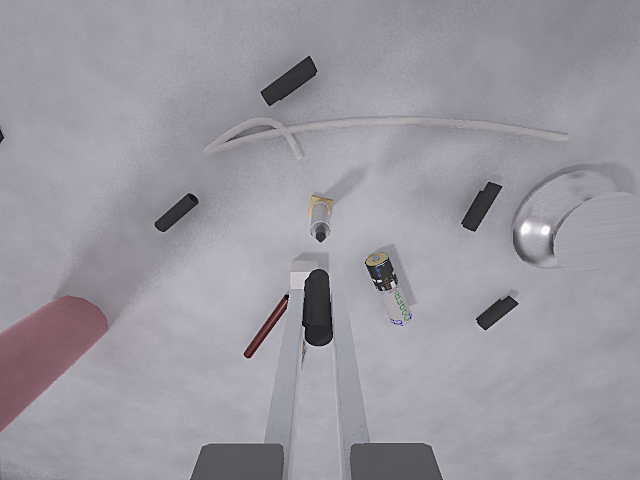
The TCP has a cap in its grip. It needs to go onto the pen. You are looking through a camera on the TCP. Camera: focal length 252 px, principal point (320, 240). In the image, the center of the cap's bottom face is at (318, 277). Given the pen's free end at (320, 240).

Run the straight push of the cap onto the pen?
No. Shift the cap 1.4 mm right and 11.4 mm closer to the camera. Then push it straight on.
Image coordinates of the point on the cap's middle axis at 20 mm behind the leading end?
(318, 302)
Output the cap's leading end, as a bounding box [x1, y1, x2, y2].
[308, 268, 329, 286]
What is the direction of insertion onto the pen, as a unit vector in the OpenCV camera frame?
[-0.01, -0.38, 0.92]
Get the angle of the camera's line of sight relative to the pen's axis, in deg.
23
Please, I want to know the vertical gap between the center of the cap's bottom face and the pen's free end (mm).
21.2
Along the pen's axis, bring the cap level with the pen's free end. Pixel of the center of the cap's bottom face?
(318, 258)
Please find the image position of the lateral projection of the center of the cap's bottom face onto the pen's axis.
(321, 257)
